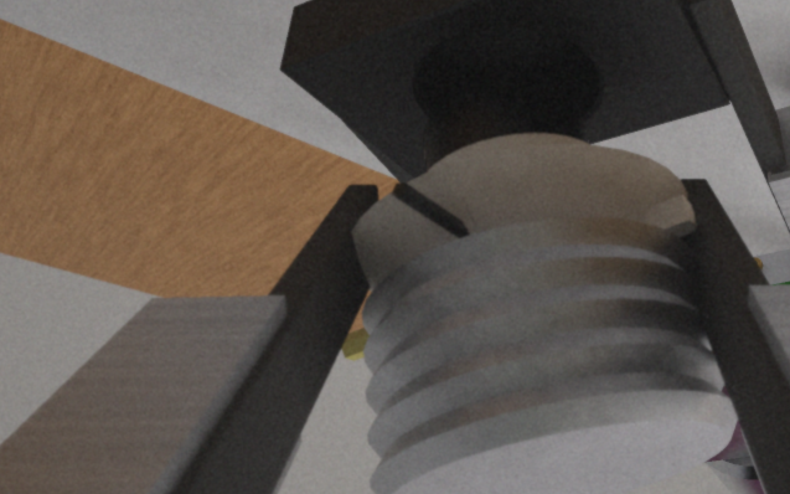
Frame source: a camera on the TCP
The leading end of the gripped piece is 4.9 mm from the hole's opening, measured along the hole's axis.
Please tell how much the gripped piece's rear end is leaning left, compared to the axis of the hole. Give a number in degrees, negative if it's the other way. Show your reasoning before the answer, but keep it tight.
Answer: Tip at [502, 125]
50 mm back along its center line: [547, 388]
If it were straight, that would be at [496, 393]
The difference has a component of 51.6 px right
At about 6.57 px/mm, that's 51.6 / 6.57 = 7.9 mm
Its rear end leans asin(7.9 / 50) = 9° that way, so its tip points left
=> -9

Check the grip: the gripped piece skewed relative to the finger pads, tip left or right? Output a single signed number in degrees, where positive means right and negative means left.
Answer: -9

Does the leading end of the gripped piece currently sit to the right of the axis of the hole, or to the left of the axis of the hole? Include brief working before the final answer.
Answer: Tip at [502, 125], hole at [509, 91]
Gap along the axis ≈ 4.9 mm
Pushed straight in, it lands at [503, 104]
Its miss has a component of 5.6 px left
Scale that way ≈ 5.33 px/mm
Offset = 5.6 / 5.33 = 1.1 mm
=> left

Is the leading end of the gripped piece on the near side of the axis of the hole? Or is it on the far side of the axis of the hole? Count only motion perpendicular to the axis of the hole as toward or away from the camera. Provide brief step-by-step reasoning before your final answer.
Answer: Tip at [502, 125], hole at [509, 91]
Gap along the axis ≈ 4.9 mm
Pushed straight in, it lands at [503, 104]
Its miss has a component of 12.7 px to the far side
Scale that way ≈ 3.22 px/mm
Offset = 12.7 / 3.22 = 3.9 mm
=> far side

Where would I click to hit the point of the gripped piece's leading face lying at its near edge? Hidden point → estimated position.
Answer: [503, 77]

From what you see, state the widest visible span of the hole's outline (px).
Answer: 183

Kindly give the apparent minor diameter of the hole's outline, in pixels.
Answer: 111

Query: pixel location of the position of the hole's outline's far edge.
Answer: [507, 142]

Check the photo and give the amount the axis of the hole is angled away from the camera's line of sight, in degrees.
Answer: 52

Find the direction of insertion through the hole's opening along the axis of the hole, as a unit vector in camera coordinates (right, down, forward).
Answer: [-0.03, -0.83, 0.56]
